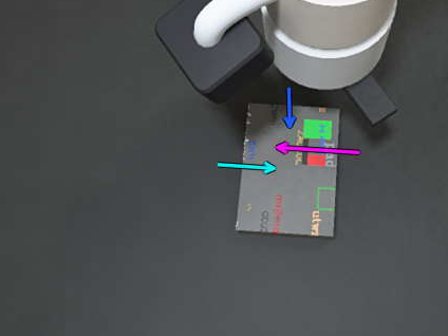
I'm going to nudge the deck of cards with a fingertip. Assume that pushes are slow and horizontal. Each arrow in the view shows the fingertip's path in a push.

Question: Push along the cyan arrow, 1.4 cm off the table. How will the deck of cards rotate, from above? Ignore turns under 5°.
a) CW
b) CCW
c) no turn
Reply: c
